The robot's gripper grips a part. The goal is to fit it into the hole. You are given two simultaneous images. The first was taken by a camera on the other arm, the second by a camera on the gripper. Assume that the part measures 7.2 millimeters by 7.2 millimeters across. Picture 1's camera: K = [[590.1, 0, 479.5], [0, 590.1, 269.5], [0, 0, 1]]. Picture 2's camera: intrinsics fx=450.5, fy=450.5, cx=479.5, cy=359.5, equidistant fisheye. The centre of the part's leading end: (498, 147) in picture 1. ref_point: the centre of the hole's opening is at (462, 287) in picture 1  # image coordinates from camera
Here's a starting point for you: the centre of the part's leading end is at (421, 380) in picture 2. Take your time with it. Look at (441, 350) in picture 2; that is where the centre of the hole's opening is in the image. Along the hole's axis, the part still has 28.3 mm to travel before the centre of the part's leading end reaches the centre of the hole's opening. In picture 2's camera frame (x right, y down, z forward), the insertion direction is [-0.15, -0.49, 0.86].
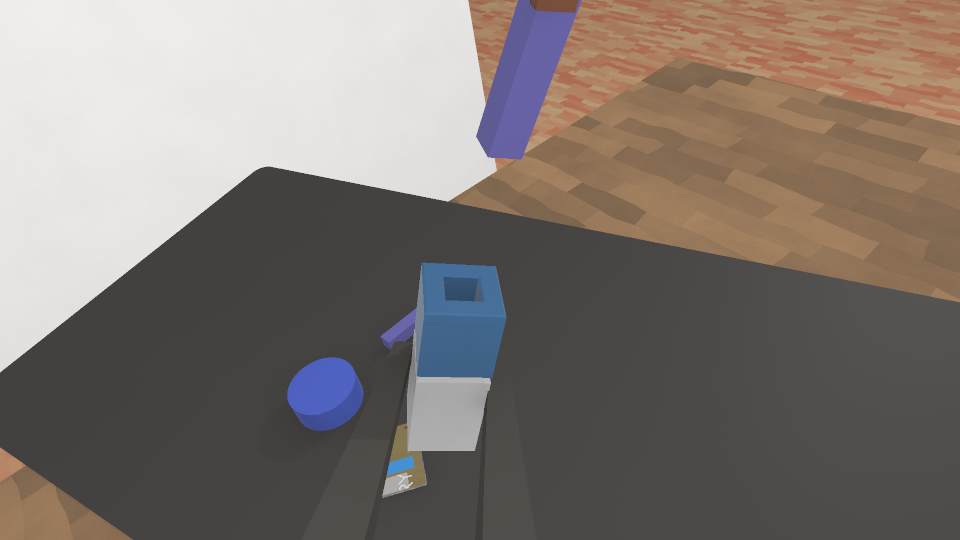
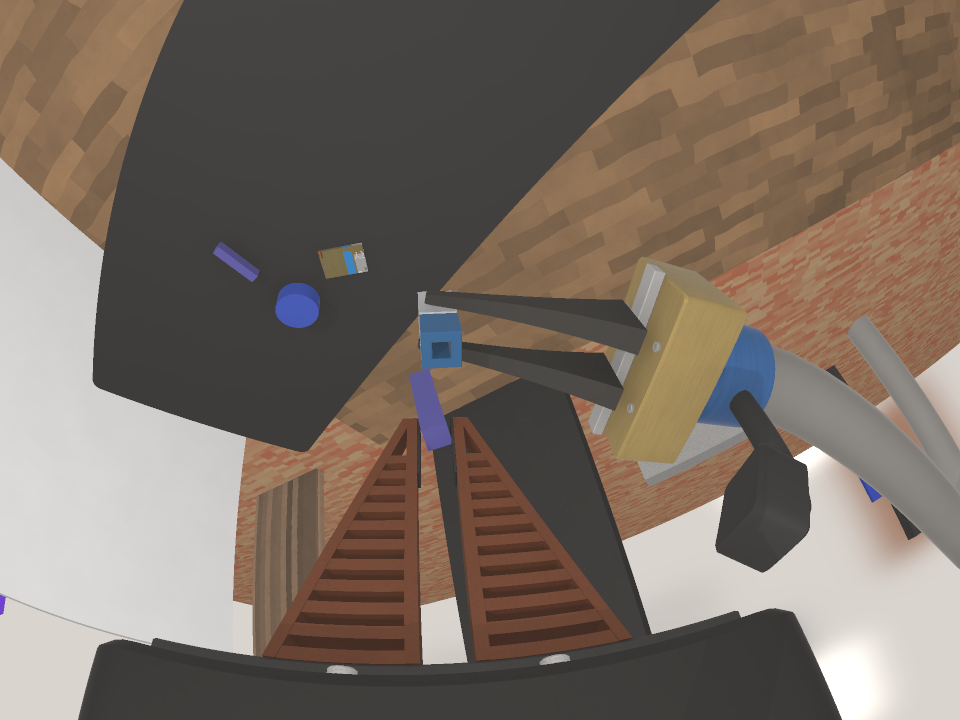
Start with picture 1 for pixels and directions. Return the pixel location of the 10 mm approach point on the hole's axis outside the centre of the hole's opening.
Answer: (469, 249)
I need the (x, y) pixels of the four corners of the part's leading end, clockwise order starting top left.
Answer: (475, 136), (508, 138), (521, 159), (487, 157)
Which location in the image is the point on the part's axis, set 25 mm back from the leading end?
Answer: (542, 20)
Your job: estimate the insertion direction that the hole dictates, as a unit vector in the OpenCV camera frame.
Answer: [-0.15, 0.78, 0.61]
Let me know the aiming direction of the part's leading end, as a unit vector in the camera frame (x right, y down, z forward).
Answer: [-0.27, 0.72, 0.64]
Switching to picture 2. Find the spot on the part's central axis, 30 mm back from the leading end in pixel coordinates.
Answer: (433, 424)
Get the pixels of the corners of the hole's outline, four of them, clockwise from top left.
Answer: (432, 343), (451, 342), (451, 358), (432, 359)
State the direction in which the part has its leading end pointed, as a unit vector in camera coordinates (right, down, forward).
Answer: [-0.23, -0.38, 0.90]
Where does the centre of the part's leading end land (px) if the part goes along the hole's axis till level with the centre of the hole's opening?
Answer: (419, 342)
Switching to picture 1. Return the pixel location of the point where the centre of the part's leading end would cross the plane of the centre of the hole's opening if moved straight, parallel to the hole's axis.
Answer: (477, 262)
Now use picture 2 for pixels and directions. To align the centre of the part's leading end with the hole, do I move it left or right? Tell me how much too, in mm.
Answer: right, 8.6 mm
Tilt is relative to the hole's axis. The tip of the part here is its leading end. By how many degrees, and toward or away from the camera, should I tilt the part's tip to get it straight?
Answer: 6.5 degrees, toward the camera.
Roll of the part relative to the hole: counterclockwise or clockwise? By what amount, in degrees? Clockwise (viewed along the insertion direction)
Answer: counterclockwise, 13.7°
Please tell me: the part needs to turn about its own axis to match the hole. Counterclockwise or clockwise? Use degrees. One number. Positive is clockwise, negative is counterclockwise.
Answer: 13.7
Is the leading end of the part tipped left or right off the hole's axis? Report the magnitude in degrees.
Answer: left, 5.0°
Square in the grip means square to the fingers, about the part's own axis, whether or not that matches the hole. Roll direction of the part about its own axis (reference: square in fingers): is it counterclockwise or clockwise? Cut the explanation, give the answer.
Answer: counterclockwise
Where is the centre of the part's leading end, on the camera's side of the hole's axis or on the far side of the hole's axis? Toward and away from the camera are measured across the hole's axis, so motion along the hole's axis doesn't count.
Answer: camera's side
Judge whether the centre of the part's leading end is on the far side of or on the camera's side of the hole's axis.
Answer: camera's side
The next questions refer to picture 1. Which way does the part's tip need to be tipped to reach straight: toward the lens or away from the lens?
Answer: Toward the lens, by 3.0°.
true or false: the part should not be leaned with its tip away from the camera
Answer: true
